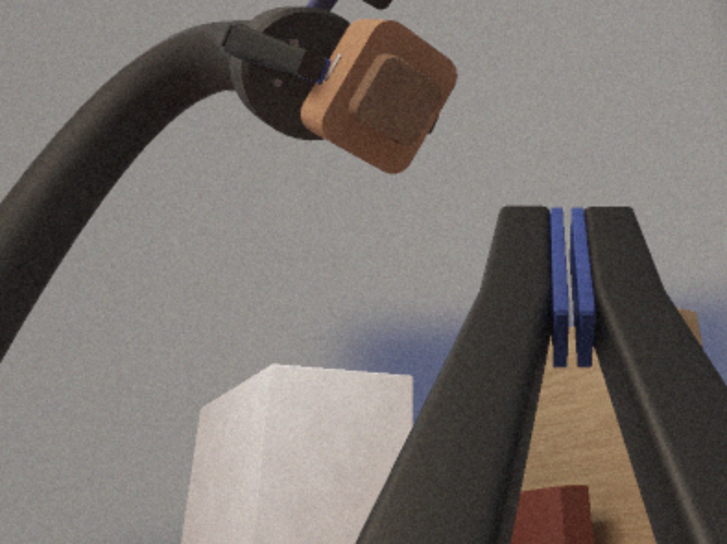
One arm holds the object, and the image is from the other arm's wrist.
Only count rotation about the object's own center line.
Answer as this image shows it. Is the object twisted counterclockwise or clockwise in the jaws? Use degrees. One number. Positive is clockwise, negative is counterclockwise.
7.1
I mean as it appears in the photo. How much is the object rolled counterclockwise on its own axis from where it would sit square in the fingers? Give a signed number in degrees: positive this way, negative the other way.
-7.1
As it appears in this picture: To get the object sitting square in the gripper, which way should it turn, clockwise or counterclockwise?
Counterclockwise
